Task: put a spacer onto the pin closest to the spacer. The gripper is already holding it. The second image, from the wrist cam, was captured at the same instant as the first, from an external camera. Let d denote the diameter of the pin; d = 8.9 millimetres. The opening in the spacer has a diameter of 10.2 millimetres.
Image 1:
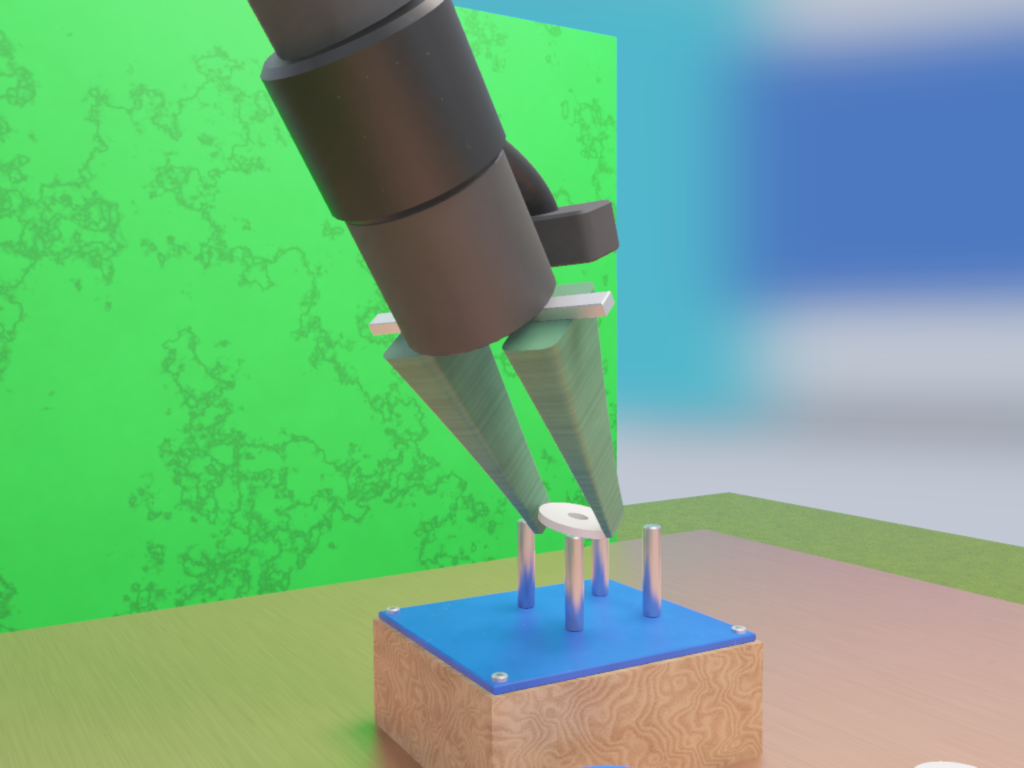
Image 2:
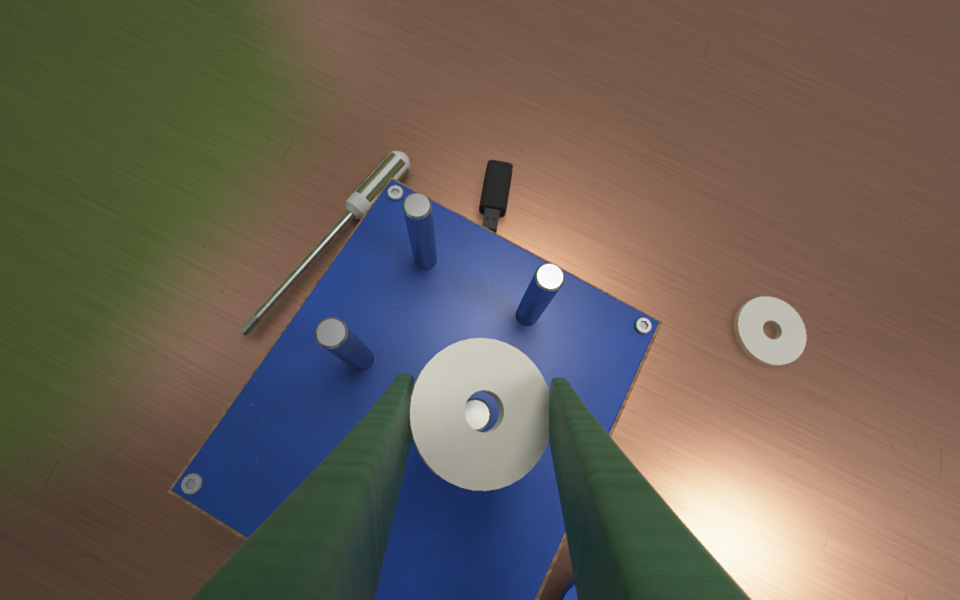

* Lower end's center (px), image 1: [576, 524]
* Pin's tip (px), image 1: [574, 535]
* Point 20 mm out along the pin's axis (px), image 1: [573, 492]
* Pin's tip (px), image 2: [475, 414]
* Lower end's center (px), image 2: [479, 411]
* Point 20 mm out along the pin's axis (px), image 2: [479, 410]
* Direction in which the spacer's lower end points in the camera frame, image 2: [-0.29, 0.26, 0.92]
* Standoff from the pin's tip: 5.2 mm
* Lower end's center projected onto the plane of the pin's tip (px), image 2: [478, 412]
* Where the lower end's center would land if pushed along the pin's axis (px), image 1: [576, 535]
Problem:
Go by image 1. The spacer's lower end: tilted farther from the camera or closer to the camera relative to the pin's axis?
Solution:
Farther
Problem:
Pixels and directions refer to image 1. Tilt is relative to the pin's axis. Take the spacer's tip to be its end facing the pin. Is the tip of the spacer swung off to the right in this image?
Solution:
No.
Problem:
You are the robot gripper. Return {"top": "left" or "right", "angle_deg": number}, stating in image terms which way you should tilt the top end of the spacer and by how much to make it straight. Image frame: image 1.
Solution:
{"top": "left", "angle_deg": 11}
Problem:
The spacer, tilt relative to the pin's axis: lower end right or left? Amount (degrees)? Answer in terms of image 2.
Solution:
Left, 13 degrees
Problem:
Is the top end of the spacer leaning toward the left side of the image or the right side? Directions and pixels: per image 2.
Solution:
Right side
